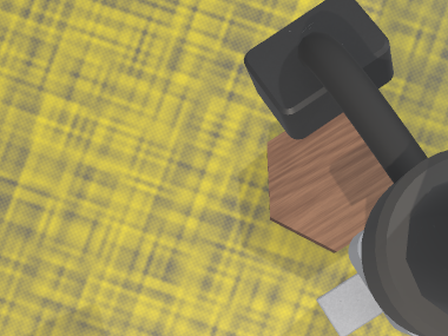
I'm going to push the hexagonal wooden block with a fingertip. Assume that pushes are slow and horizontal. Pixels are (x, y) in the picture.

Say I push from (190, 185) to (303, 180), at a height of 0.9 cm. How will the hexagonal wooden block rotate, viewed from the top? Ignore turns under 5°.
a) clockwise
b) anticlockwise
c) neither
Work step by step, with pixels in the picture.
In the picture, it goes mostly right.
The center of mass is at (331, 179).
The push's line passes through the center of mass.
Pushing right, through the center of mass, slides it with almost no turn.
Answer: c
